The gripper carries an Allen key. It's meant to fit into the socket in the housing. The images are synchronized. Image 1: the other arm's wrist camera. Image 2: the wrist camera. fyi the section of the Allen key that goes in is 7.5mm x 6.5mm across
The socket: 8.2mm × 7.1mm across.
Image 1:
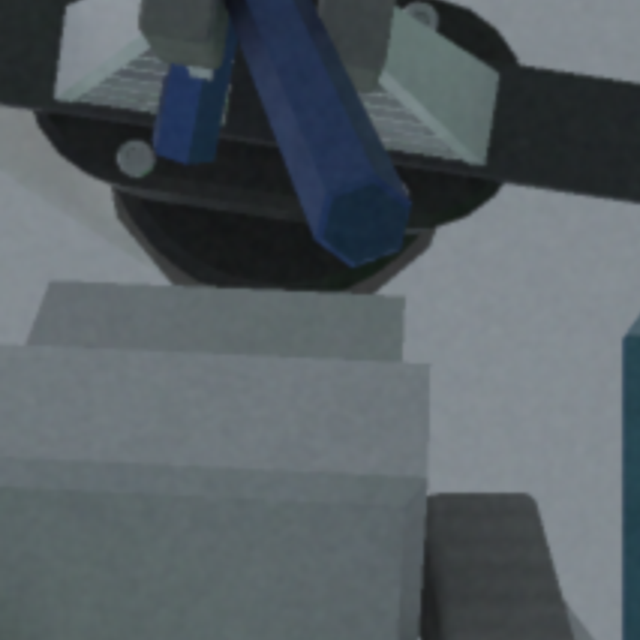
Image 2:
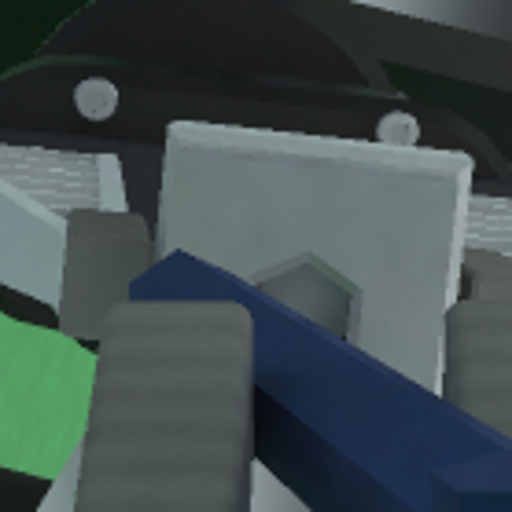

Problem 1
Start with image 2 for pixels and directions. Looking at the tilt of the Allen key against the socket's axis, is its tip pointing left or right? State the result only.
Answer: Left
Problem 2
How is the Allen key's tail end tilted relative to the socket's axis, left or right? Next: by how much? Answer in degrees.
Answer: 13 degrees right
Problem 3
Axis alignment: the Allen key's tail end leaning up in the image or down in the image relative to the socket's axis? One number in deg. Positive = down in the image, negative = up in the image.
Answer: 1
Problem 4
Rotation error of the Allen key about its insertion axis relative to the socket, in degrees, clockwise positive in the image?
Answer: -11
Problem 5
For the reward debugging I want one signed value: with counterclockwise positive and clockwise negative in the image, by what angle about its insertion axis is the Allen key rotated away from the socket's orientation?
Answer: 11°
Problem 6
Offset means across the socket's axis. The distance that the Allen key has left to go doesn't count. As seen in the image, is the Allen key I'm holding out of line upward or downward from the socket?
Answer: upward
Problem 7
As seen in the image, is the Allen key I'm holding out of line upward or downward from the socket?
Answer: upward
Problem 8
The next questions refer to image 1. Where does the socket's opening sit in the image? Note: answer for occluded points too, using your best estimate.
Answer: (227, 451)
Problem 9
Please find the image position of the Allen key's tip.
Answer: (364, 223)
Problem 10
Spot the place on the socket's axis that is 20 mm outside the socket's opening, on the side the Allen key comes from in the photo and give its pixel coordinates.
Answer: (253, 307)
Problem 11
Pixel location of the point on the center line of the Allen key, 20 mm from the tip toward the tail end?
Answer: (318, 119)
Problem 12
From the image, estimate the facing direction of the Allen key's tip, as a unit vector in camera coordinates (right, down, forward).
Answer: [0.16, 0.54, -0.82]
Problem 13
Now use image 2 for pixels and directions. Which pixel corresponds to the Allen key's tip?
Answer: (181, 306)
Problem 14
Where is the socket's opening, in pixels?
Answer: (300, 317)
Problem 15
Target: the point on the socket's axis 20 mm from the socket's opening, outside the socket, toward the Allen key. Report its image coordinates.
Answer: (295, 351)
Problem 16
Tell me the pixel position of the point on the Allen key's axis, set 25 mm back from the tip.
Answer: (255, 362)
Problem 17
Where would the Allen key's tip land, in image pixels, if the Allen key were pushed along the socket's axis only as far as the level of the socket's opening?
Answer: (206, 265)
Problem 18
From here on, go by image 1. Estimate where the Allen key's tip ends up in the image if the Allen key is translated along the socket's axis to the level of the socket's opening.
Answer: (347, 413)
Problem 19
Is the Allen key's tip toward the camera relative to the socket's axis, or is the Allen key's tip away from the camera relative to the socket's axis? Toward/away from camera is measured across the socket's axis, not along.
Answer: Toward
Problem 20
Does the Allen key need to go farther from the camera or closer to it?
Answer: Farther from the camera, by 3.9 mm.
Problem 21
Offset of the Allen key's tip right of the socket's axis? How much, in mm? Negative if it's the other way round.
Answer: 7.0
